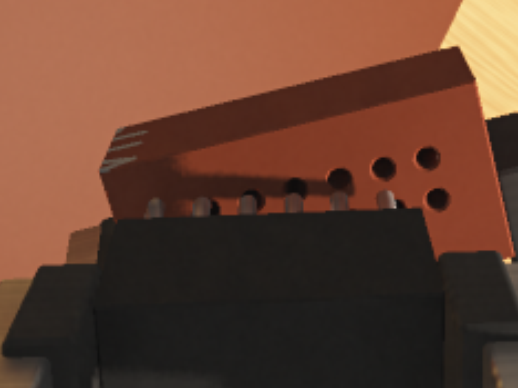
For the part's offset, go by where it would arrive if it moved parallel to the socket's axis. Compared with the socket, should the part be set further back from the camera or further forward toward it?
Further forward

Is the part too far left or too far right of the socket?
left

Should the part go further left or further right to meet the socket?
right

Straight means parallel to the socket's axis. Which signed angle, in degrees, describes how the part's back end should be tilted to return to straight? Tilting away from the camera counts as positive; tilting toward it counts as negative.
-3°

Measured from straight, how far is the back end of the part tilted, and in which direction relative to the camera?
3°, away from the camera

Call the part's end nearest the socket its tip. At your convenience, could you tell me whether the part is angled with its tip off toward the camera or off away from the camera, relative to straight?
Toward

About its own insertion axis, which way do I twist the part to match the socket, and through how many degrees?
Counterclockwise, through 12 degrees.

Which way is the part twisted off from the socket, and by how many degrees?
Clockwise, 12°
